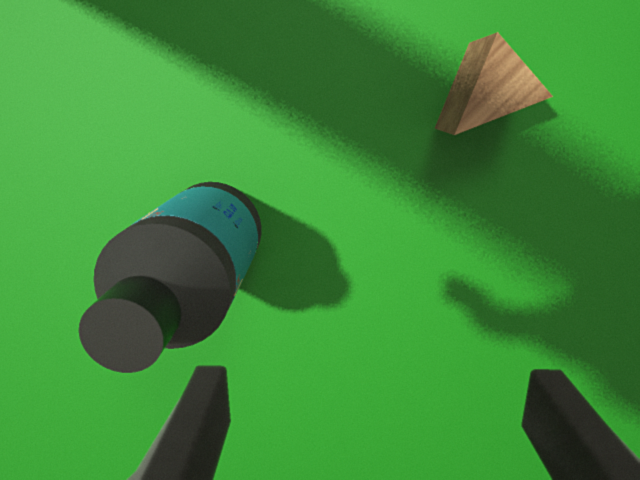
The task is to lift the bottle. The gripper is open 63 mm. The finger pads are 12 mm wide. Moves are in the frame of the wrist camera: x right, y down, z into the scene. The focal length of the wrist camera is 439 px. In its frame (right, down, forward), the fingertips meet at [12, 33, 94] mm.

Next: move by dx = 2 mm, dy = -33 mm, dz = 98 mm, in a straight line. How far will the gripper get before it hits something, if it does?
All the way
